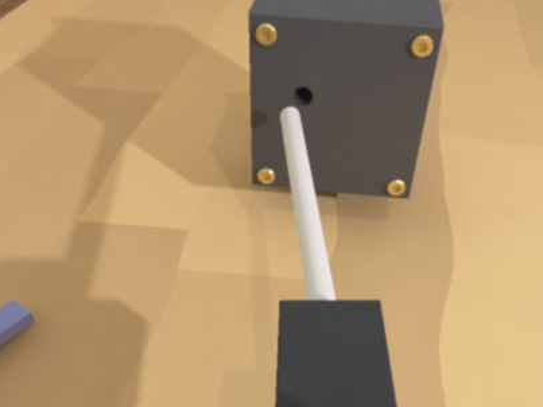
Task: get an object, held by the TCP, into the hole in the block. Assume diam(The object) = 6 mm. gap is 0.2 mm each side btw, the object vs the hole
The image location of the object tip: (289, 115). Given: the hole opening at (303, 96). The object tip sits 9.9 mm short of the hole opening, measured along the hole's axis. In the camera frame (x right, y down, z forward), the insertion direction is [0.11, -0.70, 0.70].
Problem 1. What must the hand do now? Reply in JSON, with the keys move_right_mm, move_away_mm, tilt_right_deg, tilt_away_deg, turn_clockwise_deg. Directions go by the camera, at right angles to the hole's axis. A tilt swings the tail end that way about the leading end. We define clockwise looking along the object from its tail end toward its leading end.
{"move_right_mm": 2.7, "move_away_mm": -2.6, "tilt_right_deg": -11, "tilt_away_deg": 3, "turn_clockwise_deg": 0}
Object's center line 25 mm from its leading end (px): (296, 157)
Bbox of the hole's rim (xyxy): [293, 86, 312, 105]
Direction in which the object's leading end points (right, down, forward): [-0.08, -0.70, 0.70]
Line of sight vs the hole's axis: 26°
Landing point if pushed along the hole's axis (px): (293, 101)
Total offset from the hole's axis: 3.7 mm
